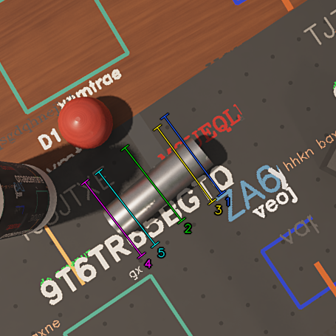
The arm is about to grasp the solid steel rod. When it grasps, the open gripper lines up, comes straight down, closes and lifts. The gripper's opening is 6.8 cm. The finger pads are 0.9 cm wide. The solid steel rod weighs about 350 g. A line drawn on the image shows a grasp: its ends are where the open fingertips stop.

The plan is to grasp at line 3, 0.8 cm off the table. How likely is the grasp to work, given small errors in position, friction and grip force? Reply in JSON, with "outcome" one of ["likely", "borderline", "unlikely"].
{"outcome": "likely"}
